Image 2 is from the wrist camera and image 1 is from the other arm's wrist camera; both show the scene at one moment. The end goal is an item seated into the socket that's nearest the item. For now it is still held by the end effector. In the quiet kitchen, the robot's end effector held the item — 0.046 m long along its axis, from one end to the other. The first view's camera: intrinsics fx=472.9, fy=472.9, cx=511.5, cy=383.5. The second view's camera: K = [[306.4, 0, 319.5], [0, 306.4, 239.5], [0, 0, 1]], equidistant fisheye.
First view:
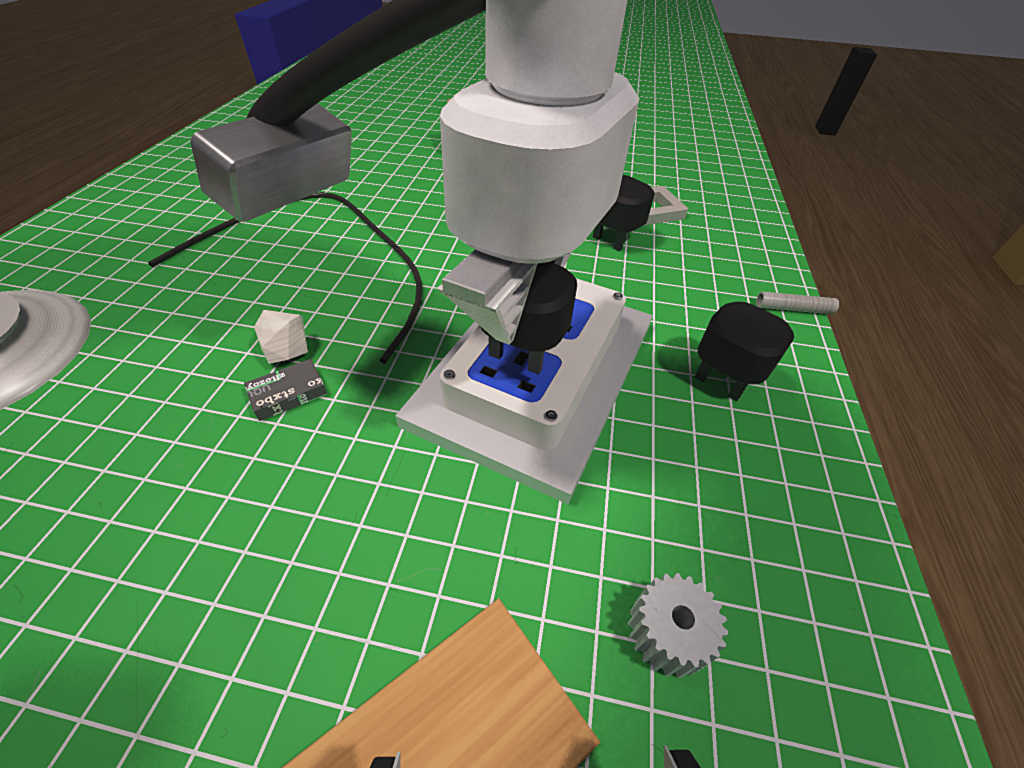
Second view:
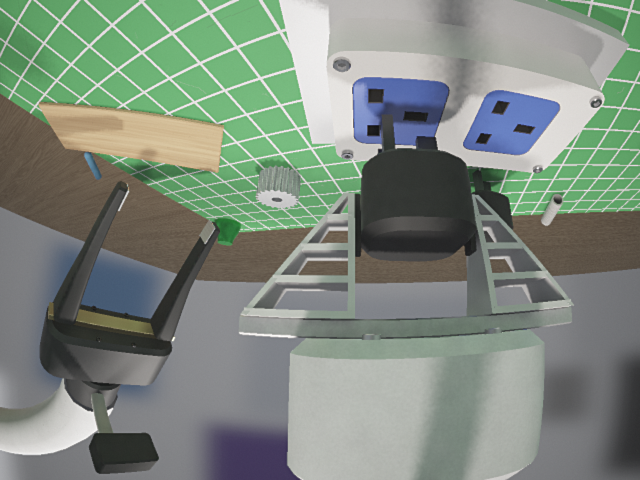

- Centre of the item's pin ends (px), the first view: [523, 351]
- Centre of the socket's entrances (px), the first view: [515, 367]
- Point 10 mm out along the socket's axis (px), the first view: [516, 353]
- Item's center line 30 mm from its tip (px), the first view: [526, 306]
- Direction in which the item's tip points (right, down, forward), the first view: [-0.04, 0.67, 0.74]
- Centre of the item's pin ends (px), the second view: [407, 137]
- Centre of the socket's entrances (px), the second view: [397, 115]
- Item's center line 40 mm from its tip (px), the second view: [415, 231]
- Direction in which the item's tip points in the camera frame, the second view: [0.05, -0.95, 0.31]
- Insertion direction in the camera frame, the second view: [0.07, -0.95, 0.30]
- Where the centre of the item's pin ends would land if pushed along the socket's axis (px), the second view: [405, 119]
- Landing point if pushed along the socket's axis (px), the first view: [522, 364]

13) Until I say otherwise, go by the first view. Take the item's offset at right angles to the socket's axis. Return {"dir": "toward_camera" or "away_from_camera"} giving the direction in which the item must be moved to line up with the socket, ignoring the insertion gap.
{"dir": "toward_camera"}

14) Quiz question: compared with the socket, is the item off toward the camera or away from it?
Away from it

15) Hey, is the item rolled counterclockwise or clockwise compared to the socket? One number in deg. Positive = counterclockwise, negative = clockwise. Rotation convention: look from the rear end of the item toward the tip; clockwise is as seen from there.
-1

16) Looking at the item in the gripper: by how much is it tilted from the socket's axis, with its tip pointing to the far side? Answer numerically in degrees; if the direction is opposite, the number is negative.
-1

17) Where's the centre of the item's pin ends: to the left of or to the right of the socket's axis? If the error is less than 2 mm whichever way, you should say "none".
Right

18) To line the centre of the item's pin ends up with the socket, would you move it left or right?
Left
